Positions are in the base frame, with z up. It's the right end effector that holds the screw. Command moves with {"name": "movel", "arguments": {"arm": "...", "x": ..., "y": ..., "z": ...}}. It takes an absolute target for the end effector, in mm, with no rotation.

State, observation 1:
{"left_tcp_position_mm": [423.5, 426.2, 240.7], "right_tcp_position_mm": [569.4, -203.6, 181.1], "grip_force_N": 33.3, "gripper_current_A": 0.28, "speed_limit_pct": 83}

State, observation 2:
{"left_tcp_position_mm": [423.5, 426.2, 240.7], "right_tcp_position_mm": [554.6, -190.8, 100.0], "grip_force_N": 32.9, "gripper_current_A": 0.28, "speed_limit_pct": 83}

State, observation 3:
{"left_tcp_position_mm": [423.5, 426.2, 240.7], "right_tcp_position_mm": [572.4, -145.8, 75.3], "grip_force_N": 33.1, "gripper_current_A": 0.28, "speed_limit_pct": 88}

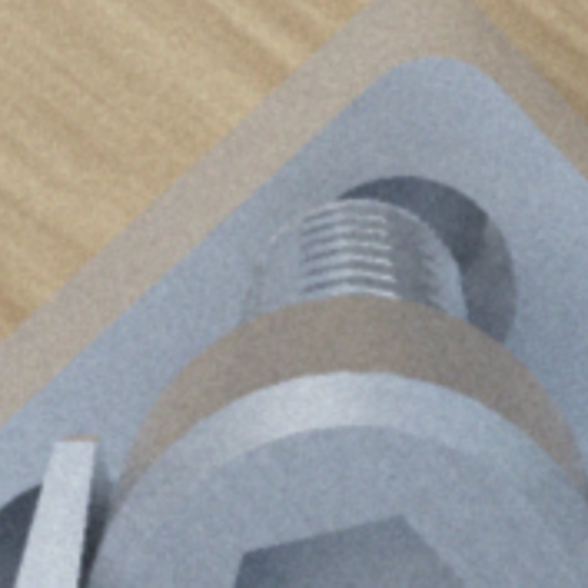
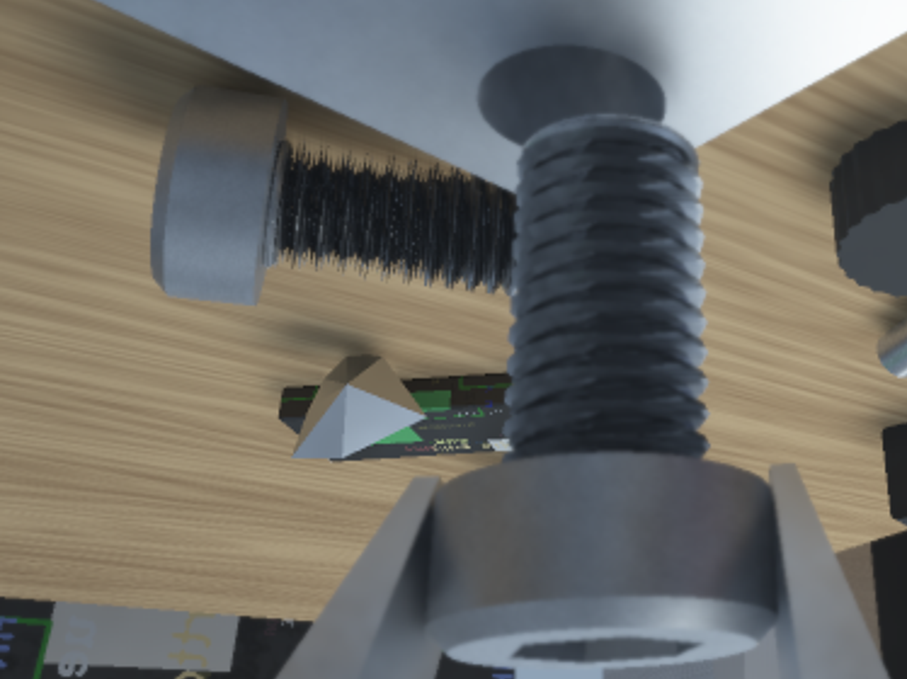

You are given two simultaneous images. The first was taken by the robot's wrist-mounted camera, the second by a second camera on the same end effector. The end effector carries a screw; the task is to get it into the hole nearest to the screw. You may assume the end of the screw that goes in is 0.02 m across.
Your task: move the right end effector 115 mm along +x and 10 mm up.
{"name": "movel", "arguments": {"arm": "right", "x": 687.4, "y": -145.8, "z": 85.3}}
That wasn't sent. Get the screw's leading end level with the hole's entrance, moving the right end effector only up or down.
{"name": "movel", "arguments": {"arm": "right", "x": 572.4, "y": -145.8, "z": 68.7}}
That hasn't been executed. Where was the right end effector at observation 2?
[554.6, -190.8, 100.0]
